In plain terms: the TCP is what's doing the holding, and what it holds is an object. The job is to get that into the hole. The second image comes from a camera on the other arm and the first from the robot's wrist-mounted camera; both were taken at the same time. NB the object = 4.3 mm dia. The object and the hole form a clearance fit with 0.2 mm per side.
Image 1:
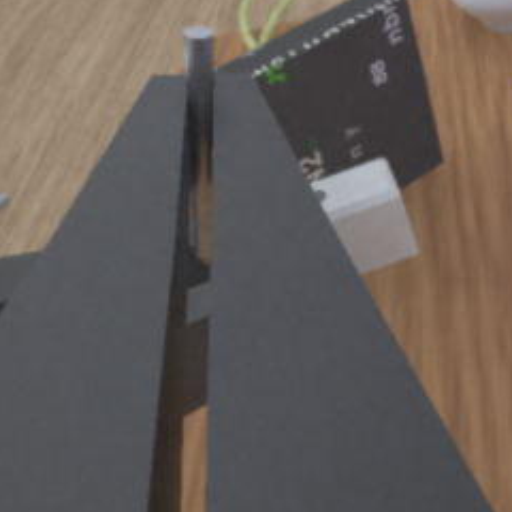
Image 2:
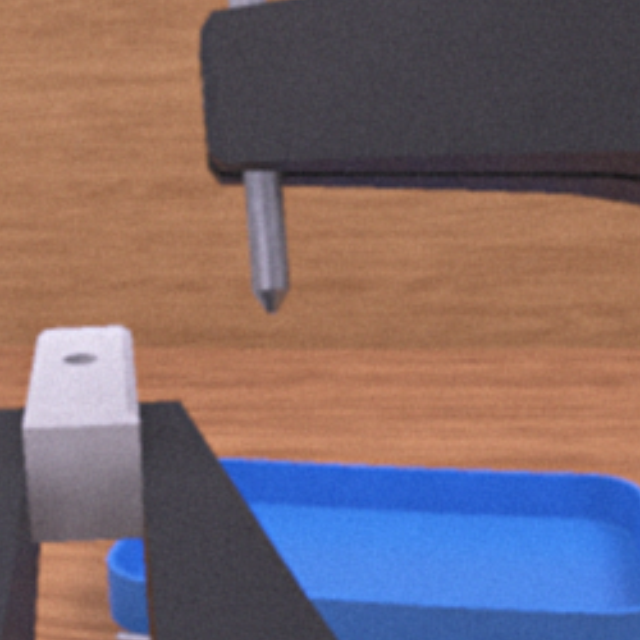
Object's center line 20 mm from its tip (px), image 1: (203, 160)
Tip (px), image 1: (207, 262)
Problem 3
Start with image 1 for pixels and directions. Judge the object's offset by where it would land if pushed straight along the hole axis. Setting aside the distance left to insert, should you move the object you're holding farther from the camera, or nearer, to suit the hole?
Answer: Farther
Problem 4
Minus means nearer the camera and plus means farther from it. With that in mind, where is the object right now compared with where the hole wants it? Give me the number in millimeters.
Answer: -19 mm
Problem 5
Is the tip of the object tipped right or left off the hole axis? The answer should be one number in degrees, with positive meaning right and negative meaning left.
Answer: -19
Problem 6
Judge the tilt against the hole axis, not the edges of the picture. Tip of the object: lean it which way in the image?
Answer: Right
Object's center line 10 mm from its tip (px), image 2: (266, 223)
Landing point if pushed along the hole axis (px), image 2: (273, 401)
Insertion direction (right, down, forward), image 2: [0.05, 0.97, 0.25]
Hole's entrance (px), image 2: (80, 359)
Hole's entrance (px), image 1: (315, 197)
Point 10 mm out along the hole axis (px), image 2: (76, 284)
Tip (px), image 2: (272, 313)
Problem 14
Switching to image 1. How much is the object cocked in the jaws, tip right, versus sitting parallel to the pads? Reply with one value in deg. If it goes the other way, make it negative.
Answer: 0
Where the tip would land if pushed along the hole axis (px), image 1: (229, 306)
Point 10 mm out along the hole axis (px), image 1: (299, 156)
